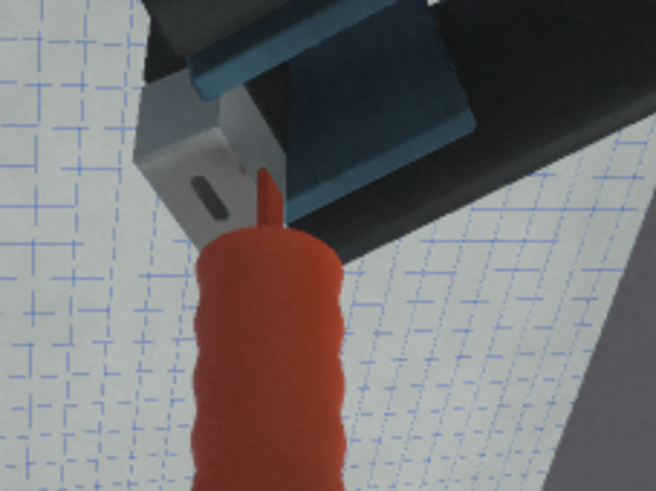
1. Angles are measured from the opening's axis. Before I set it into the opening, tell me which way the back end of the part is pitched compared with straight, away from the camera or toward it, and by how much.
Away from the camera by 10°

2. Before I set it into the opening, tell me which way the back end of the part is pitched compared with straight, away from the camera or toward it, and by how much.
Away from the camera by 10°

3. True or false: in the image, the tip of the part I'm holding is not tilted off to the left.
False

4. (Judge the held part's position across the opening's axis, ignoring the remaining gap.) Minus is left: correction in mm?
-4.9 mm

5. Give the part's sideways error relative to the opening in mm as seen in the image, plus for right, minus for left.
+4.9 mm

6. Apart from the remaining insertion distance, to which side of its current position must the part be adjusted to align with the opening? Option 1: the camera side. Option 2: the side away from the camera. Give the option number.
2

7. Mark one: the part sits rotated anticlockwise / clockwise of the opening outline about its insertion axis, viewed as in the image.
clockwise

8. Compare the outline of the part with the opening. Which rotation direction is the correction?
Counterclockwise
